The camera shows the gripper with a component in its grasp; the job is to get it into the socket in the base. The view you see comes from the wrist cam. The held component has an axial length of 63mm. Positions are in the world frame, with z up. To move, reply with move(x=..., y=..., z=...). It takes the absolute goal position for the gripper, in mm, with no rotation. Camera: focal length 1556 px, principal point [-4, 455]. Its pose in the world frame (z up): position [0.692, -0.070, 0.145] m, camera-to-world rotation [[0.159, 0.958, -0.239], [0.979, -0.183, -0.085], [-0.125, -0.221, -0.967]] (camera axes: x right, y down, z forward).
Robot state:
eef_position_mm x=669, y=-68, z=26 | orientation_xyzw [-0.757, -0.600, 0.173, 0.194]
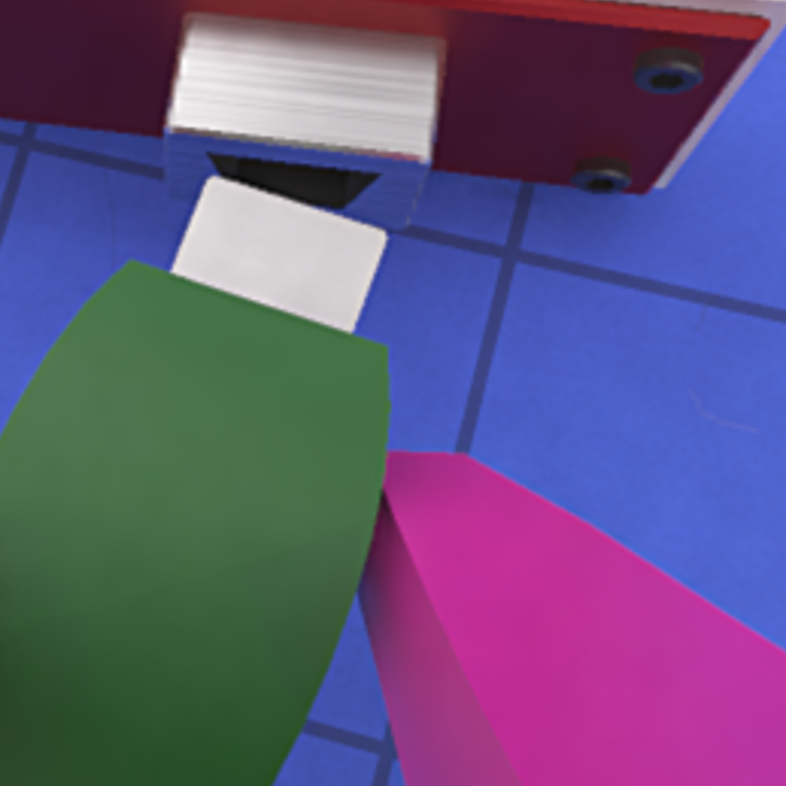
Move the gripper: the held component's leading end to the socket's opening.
move(x=662, y=-66, z=17)
